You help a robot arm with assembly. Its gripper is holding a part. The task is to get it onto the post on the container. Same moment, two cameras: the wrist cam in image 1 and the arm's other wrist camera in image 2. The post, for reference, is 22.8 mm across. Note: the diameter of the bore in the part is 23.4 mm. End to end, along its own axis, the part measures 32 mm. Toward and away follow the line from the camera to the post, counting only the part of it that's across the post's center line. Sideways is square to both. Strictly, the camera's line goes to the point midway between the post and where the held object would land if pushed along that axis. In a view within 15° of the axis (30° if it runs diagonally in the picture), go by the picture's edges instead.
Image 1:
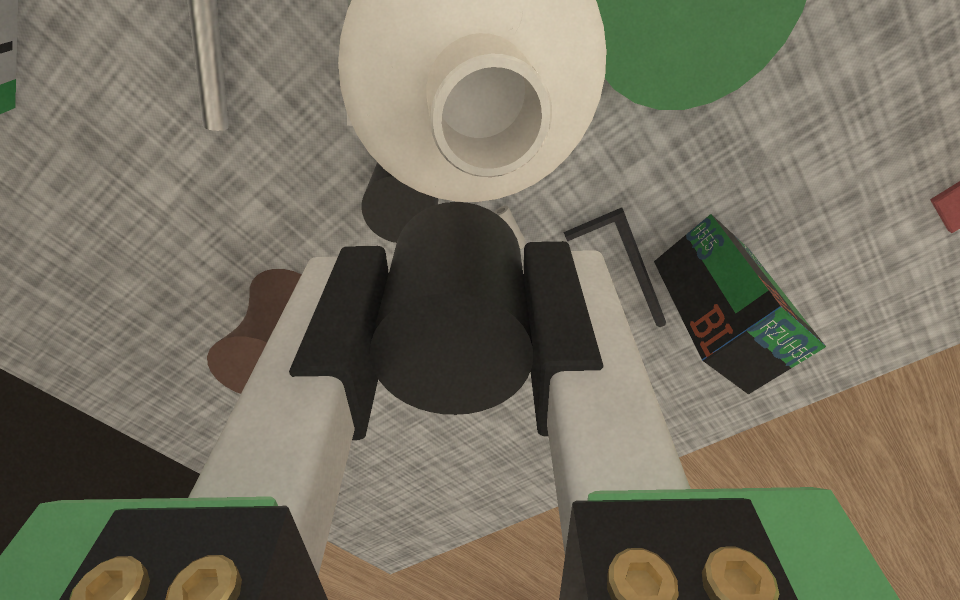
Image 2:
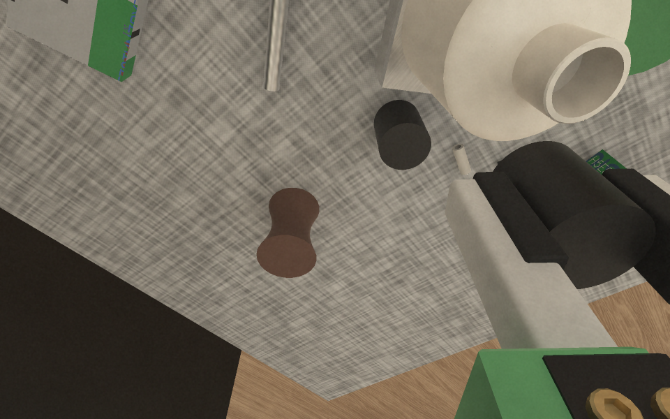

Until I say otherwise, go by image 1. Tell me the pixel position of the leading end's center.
(458, 258)
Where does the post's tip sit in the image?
(492, 120)
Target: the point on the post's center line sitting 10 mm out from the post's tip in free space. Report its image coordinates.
(500, 141)
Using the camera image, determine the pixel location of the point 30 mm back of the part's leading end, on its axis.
(452, 353)
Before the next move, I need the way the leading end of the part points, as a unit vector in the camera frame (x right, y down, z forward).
[0.00, -0.59, 0.81]
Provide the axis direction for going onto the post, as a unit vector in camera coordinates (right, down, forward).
[-0.13, -0.62, 0.78]
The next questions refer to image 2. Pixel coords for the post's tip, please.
(587, 84)
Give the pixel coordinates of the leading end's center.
(531, 180)
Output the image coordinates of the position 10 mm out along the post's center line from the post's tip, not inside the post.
(615, 98)
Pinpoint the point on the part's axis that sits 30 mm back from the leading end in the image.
(587, 246)
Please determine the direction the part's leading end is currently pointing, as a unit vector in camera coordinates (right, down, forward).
[0.00, -0.59, 0.81]
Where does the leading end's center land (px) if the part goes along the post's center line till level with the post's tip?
(526, 175)
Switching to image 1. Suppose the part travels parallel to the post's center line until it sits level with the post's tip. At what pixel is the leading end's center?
(456, 250)
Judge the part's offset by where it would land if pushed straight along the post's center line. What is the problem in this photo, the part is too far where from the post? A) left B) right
A
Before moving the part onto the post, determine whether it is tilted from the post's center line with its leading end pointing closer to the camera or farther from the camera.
Farther
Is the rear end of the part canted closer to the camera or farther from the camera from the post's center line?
Closer
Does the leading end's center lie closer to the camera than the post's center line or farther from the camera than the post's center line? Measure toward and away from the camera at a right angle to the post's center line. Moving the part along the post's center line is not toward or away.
Farther
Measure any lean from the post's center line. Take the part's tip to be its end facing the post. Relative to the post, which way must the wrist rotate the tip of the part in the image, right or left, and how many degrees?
Left, 6 degrees
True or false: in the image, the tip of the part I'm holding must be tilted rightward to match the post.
False
